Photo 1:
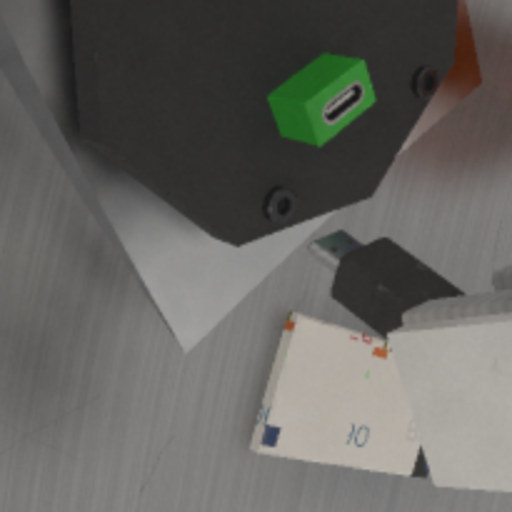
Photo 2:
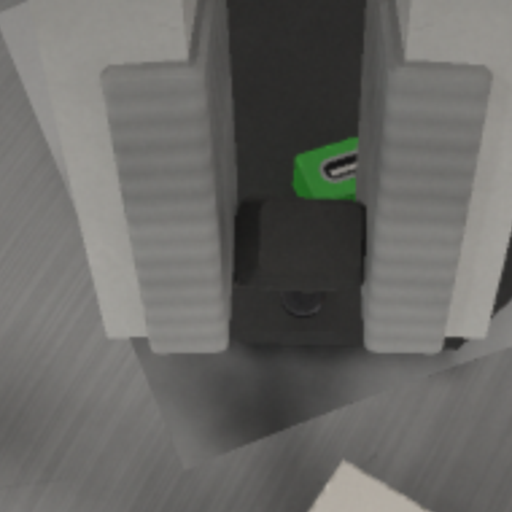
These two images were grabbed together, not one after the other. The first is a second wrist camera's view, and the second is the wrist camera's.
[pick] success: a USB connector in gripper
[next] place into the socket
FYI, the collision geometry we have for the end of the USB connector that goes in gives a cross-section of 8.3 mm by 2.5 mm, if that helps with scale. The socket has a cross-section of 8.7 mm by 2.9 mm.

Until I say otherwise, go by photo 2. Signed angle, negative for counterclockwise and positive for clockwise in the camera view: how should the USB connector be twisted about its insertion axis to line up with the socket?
-23°

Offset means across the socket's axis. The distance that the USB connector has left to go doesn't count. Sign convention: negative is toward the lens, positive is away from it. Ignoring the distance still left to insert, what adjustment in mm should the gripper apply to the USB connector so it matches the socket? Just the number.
20

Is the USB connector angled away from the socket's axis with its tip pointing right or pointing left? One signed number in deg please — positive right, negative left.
-6

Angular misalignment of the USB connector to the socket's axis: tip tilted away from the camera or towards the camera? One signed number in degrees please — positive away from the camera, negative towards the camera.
+18

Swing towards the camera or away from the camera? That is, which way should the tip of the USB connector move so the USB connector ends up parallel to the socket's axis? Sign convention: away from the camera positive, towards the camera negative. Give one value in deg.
-18
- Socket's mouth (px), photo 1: (343, 102)
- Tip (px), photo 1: (324, 240)
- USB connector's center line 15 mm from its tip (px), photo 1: (396, 294)
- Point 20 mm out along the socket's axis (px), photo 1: (440, 125)
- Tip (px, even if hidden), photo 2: (268, 260)
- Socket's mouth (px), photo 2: (353, 164)
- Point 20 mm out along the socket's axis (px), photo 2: (370, 94)
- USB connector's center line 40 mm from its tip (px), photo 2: (302, 242)
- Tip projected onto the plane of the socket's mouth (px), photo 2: (267, 280)
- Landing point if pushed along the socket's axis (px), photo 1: (290, 228)

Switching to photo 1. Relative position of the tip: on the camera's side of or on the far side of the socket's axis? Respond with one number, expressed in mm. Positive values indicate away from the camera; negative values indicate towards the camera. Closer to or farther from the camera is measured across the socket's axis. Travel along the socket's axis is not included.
-3
